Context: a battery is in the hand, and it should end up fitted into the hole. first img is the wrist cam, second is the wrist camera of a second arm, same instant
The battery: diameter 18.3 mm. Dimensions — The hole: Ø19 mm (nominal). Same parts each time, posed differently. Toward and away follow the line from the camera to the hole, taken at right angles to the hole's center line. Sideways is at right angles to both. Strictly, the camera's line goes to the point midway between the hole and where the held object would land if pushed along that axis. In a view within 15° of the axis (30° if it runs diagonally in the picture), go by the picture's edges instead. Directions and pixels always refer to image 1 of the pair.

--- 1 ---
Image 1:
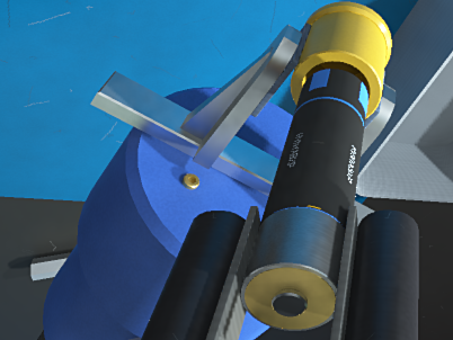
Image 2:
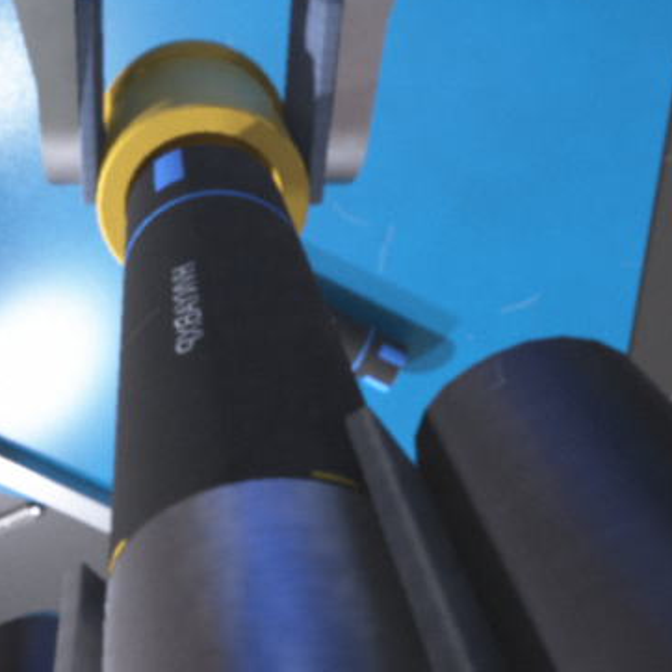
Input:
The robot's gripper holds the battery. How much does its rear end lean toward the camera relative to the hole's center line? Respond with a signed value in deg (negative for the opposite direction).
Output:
0

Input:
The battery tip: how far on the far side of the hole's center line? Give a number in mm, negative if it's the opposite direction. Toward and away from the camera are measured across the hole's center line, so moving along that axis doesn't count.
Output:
0.0

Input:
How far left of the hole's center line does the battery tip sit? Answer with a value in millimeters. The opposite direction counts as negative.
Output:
0.0

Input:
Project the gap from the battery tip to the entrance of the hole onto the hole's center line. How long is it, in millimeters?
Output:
3.1 mm

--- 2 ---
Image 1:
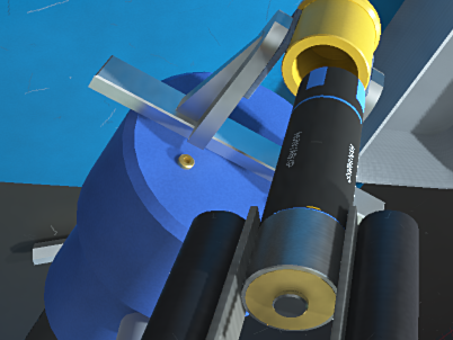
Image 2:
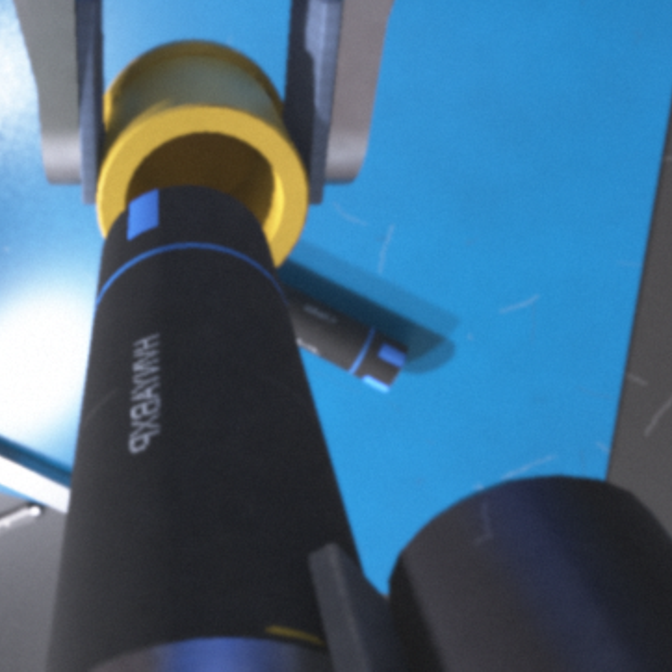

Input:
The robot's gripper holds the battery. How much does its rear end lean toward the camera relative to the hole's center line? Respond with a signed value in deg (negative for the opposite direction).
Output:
0

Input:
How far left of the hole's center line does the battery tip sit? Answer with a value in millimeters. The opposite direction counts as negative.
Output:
-3.1

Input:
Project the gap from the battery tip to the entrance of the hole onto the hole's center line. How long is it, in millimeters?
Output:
10.4 mm

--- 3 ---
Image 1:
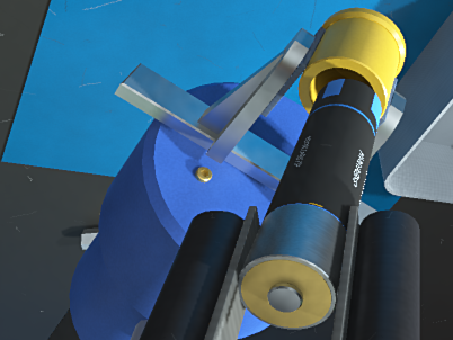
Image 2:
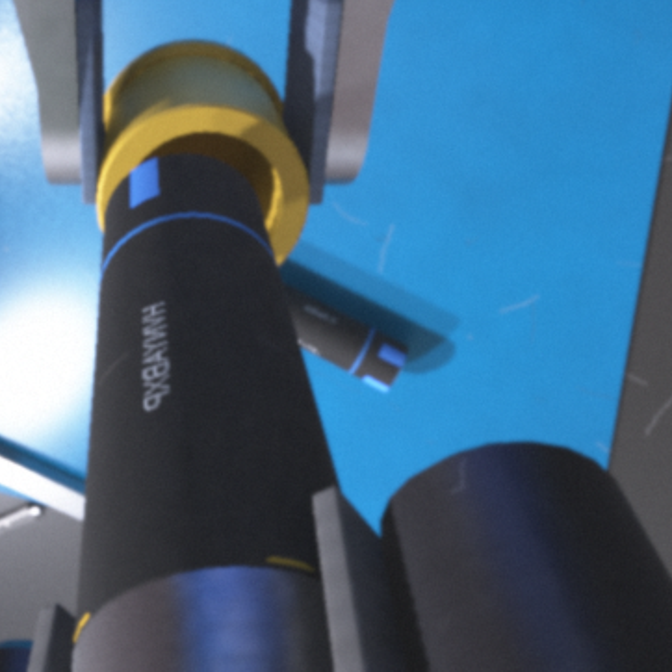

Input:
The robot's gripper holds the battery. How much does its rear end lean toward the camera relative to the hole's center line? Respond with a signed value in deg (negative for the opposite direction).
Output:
5

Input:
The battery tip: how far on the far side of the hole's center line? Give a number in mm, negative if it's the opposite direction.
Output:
0.2

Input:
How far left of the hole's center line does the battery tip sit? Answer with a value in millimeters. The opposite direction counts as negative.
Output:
-2.7

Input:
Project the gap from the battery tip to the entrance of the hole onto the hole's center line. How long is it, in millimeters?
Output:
3.4 mm

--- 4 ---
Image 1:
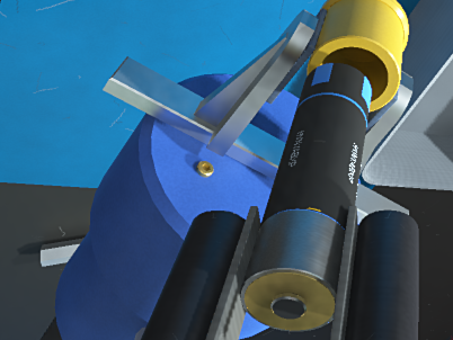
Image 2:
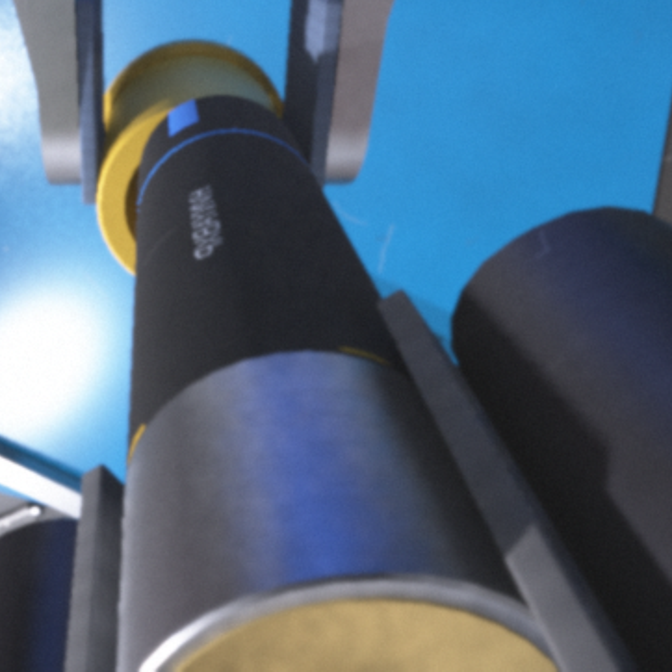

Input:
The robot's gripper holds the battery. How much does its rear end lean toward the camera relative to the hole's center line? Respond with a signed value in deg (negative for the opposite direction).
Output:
-2

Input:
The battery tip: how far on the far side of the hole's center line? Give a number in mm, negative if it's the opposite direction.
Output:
4.1

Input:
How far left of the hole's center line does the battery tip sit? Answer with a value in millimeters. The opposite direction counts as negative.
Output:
3.5

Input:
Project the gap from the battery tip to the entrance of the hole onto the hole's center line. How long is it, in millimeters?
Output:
1.7 mm

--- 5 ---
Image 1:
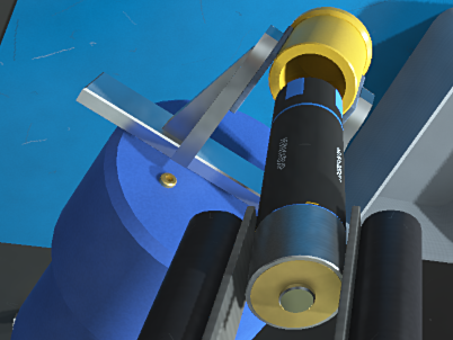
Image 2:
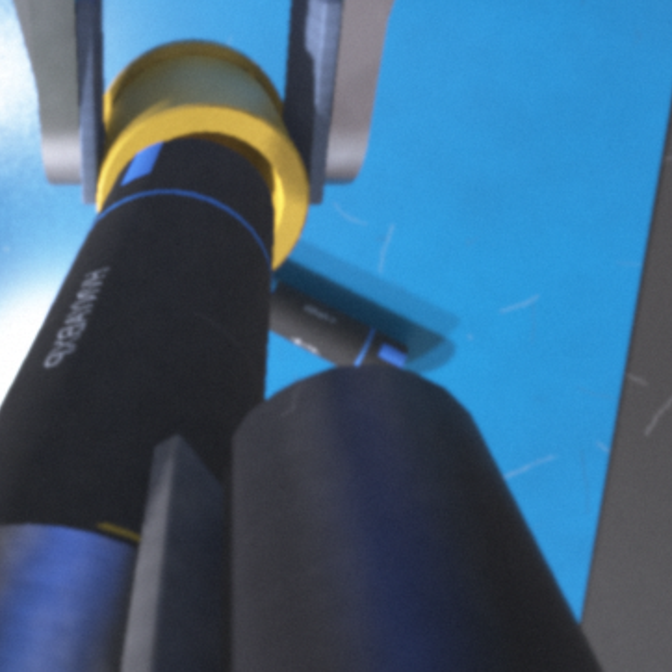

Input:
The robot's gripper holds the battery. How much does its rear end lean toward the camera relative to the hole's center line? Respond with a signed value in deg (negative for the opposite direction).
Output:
0

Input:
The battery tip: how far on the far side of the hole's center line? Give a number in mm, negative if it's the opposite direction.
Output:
2.7

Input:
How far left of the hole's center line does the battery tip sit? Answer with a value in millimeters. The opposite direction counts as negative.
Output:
-1.4

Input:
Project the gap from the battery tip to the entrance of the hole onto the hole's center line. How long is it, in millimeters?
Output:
7.4 mm

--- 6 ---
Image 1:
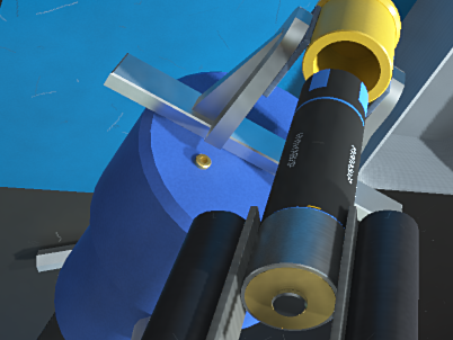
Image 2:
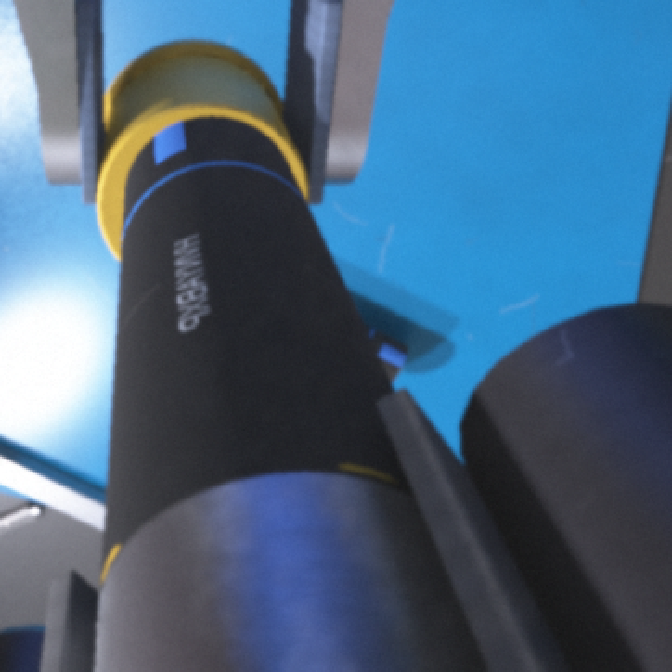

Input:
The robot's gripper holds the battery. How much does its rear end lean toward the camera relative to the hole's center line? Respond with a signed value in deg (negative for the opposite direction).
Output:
0

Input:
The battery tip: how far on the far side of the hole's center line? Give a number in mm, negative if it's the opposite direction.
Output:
4.3

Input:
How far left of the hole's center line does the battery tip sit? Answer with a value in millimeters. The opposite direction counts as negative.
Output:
1.8

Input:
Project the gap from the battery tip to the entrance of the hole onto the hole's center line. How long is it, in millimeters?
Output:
7.6 mm
